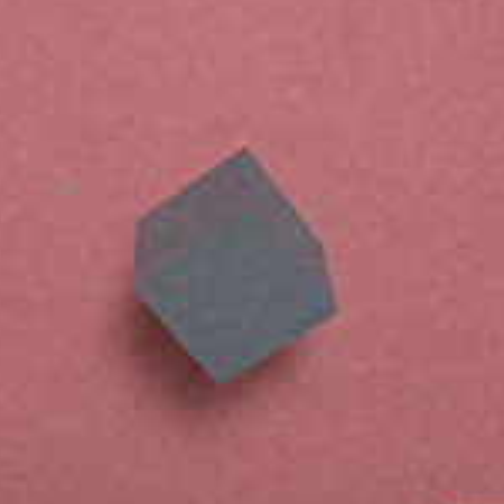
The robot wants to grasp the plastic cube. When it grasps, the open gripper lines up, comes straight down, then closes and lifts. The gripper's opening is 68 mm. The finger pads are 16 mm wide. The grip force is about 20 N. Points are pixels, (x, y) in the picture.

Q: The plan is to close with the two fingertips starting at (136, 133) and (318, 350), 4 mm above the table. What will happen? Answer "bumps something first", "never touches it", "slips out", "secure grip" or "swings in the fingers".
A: secure grip
